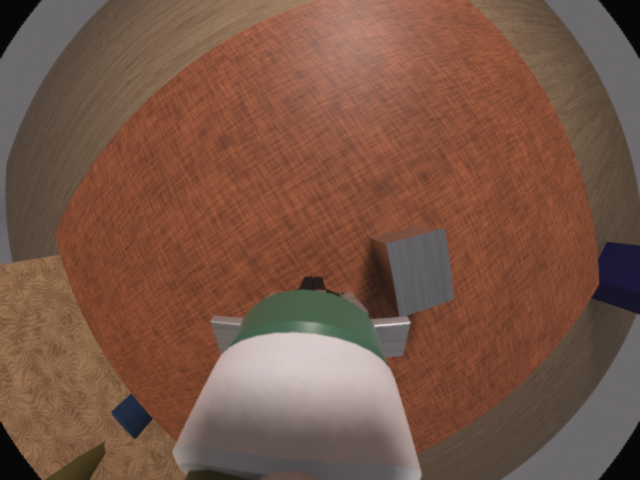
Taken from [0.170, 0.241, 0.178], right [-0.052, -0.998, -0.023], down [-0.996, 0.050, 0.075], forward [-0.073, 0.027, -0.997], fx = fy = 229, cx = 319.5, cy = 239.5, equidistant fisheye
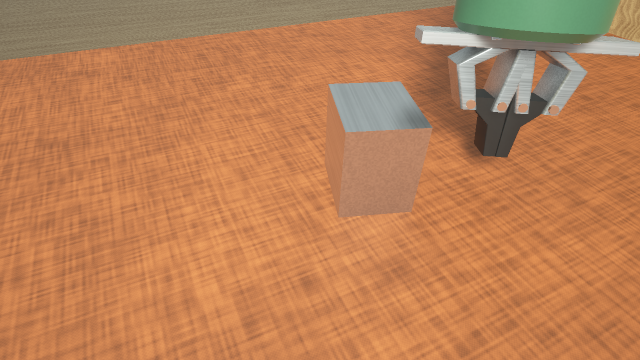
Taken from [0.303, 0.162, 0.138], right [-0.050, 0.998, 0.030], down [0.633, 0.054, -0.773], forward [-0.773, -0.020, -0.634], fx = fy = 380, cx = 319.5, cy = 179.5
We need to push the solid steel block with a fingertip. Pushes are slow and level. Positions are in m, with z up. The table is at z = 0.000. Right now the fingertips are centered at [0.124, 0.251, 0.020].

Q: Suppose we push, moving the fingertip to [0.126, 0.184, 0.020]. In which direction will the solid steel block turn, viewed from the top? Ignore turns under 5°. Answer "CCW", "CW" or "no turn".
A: CCW

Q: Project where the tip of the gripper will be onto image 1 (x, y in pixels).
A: [404, 279]

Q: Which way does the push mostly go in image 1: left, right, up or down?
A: right
